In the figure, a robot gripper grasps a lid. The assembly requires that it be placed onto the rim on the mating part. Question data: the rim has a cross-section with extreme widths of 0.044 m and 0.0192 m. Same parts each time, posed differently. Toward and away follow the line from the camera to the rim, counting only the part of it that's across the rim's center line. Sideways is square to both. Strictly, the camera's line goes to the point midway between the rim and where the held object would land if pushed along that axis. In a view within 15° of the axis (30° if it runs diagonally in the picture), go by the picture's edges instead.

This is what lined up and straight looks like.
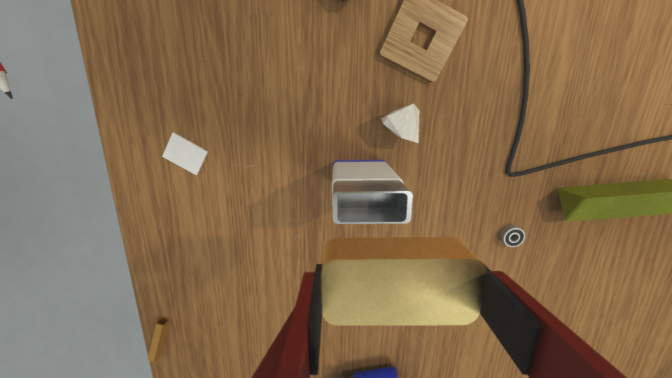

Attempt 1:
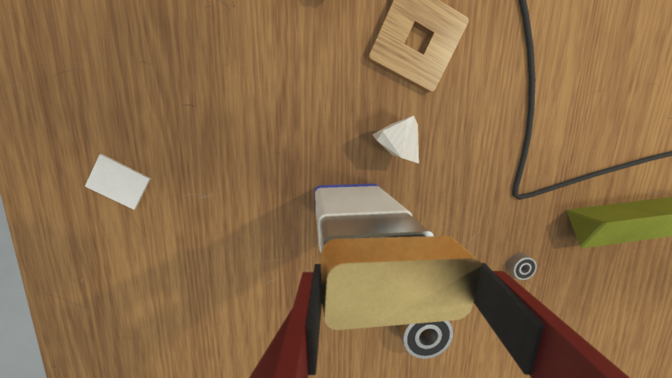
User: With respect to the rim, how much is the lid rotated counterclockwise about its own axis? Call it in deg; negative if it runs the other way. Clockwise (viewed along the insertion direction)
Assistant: -4

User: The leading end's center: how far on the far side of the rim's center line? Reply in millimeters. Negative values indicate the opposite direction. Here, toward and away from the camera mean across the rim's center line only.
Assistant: -2

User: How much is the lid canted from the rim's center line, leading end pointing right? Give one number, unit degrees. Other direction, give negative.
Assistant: 0
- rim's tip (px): (379, 256)

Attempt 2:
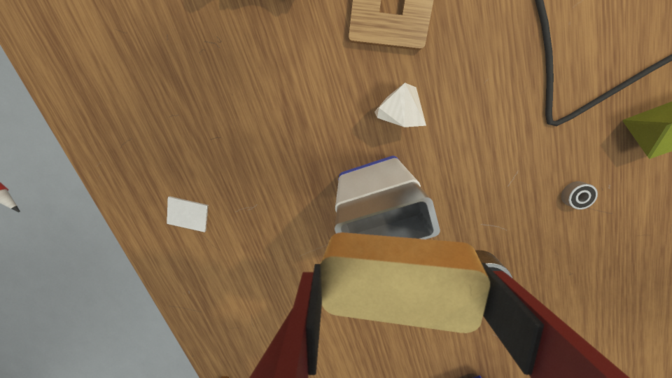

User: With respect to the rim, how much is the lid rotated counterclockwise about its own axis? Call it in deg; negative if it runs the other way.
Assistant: -19

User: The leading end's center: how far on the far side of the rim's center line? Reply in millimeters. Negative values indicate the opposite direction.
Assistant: 0

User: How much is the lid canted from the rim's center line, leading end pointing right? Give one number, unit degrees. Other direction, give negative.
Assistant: 9
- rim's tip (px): (386, 229)
